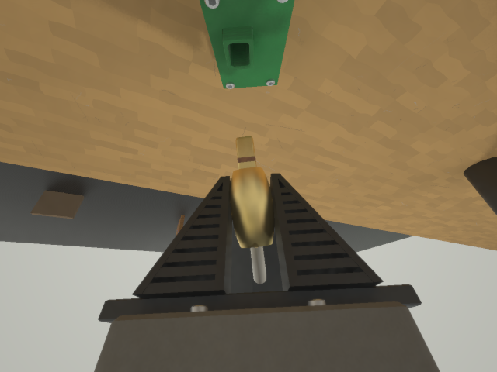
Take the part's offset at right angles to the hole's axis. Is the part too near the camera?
No

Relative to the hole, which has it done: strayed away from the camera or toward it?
away

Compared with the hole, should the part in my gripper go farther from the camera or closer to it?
It should go closer to the camera.

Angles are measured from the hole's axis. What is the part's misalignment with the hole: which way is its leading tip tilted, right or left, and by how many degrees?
Left, 3.1 degrees

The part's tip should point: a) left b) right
b

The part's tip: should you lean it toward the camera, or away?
toward
